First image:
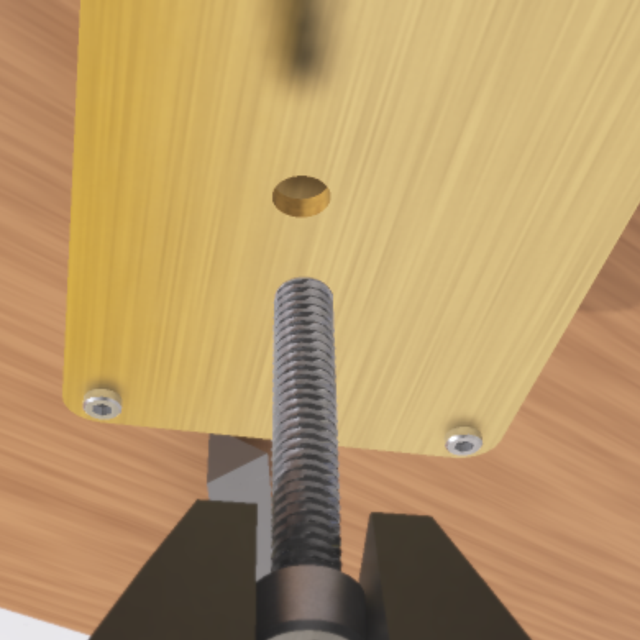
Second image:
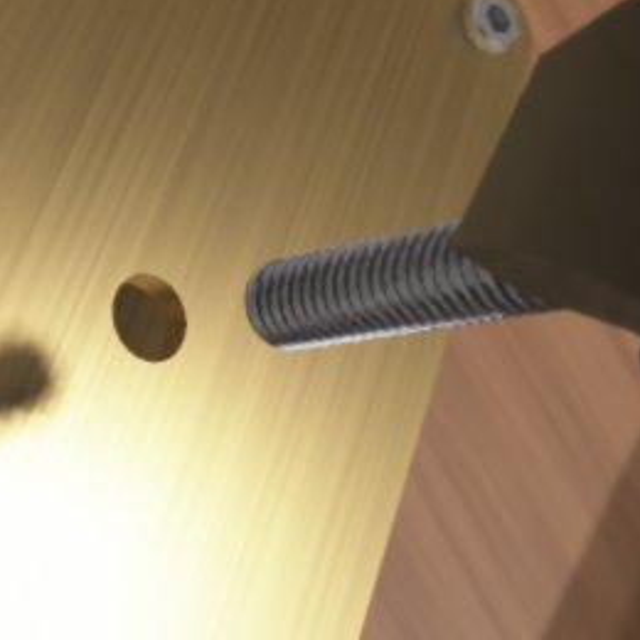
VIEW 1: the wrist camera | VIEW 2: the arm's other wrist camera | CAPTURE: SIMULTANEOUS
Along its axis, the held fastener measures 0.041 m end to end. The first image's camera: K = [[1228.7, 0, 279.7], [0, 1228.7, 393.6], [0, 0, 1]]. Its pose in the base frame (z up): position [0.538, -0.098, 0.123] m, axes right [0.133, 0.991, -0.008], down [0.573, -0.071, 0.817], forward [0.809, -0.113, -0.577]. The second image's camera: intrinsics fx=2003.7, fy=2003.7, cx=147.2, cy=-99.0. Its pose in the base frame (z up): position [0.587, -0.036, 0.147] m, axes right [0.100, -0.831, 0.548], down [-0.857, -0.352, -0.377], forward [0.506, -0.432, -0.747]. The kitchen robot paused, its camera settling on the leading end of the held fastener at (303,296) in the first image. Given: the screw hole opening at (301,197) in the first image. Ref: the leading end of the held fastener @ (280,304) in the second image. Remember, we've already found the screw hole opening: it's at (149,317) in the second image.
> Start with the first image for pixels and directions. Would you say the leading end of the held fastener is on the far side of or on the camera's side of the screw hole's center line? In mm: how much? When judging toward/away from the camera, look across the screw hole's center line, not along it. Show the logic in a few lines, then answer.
The first image: tip at (303,296), screw hole at (301,197)
The second image: tip at (280,304), screw hole at (149,317)
Let g be the gap along the axis, d the offset away from the first image's camera, and s the offset to the right in the first image
s ≈ 0.2 mm
In the first image it looks 9.8 mm out along the axis: 0.71 g + 0.7 d = 9.8
In the second image it looks 2.3 mm across the axis (down is positive): -0.77 d - 0.64 s = 2.3
Solving: g = 16.9 mm, d = -3.2 mm
Answer: camera's side, 3.2 mm

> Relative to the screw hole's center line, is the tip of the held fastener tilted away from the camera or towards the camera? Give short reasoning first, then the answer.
If it were straight, the held fastener would be seen about 50° from end-on
It's seen about 42° from end-on
Its rear end leans 50 - 42 = 8° towards the camera, so its tip points away from the camera
Answer: away

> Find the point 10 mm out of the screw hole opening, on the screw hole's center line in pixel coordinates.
(301,265)

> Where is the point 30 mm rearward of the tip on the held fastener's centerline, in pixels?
(306,541)

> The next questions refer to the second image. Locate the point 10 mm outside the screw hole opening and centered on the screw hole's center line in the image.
(229,285)

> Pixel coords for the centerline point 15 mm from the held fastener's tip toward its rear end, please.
(424,279)

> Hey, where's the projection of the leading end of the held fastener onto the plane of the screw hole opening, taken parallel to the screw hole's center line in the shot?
(138,358)

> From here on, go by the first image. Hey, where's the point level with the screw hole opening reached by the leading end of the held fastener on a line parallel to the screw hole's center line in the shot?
(303,176)
